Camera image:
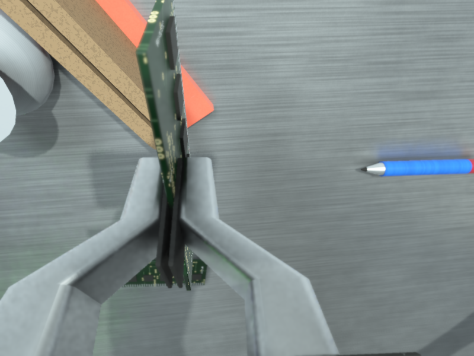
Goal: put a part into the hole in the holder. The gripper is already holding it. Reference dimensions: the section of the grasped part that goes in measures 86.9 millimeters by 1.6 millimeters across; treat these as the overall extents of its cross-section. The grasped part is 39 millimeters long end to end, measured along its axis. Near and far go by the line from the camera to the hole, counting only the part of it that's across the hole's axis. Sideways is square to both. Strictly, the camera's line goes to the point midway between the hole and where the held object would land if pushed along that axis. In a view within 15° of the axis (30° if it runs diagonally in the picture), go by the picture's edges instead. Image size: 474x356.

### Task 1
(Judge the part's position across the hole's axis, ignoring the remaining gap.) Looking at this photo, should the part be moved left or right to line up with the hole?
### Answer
It should be moved left.

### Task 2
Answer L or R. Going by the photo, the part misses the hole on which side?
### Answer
R

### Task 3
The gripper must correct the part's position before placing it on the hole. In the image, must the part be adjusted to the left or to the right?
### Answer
To the left

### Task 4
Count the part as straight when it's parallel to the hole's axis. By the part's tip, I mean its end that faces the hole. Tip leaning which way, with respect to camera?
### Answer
Toward the camera.

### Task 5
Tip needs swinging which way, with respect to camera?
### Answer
Away from the camera.

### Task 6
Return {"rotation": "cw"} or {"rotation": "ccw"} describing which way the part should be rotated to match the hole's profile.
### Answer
{"rotation": "ccw"}

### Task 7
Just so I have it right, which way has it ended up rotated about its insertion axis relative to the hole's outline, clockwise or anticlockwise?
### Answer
Clockwise

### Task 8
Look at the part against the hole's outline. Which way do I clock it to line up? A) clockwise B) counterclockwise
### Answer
B
